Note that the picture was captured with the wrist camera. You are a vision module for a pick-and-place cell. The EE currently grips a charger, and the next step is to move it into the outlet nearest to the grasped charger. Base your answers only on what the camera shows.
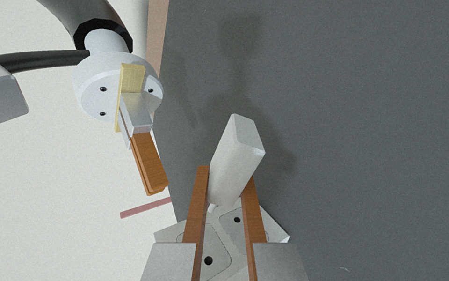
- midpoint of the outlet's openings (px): x=202, y=249
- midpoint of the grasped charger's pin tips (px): x=211, y=199
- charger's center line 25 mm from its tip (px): x=223, y=174
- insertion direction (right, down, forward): [-0.12, 0.89, 0.45]
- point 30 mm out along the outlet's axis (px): x=205, y=223
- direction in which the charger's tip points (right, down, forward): [-0.37, 0.81, 0.46]
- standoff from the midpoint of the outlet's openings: 44 mm
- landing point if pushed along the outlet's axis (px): x=207, y=238
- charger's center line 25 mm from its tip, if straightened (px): x=214, y=171
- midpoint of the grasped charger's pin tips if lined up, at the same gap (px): x=206, y=209

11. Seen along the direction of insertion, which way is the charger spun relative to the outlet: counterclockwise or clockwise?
It's spun clockwise.

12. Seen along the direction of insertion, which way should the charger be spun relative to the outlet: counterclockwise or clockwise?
It should be spun counterclockwise.

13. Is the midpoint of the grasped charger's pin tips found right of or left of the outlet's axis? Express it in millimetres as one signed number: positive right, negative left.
2

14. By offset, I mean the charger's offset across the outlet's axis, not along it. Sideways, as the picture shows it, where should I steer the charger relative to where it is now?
Further left

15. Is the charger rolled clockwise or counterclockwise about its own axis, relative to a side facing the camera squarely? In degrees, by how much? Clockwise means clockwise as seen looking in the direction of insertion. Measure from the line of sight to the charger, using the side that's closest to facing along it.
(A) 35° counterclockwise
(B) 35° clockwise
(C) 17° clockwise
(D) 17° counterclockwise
D

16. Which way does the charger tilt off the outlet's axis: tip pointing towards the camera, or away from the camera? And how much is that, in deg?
3° away

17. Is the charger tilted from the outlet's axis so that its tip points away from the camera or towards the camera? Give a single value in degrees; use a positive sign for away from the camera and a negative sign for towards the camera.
3

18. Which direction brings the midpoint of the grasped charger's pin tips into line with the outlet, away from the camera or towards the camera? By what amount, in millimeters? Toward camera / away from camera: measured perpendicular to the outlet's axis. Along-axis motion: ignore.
9 mm towards
